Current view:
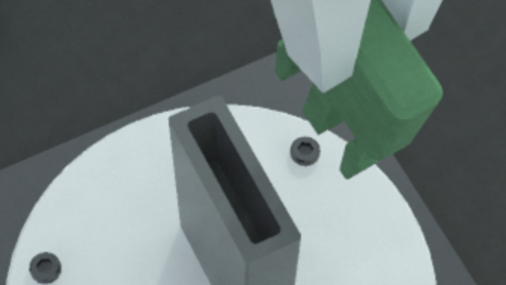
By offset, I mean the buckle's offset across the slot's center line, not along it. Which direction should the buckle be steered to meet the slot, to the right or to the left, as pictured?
It should be steered to the left.
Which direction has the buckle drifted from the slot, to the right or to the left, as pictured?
It has drifted to the right.
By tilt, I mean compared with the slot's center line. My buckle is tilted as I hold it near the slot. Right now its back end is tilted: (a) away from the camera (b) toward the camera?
b
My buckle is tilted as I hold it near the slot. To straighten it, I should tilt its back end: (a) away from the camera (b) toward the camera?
a
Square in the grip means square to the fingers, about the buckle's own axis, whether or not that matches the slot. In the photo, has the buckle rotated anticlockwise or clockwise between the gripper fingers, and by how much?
It has rotated 3° clockwise between the fingers.
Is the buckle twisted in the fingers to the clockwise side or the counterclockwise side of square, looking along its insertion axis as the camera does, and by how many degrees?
the clockwise side, 3 degrees
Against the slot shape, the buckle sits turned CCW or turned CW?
CCW
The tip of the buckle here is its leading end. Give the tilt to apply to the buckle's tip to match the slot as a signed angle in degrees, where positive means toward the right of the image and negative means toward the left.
+6°
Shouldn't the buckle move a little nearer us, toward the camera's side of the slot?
Yes
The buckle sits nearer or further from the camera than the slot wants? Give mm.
Further, 8.8 mm.
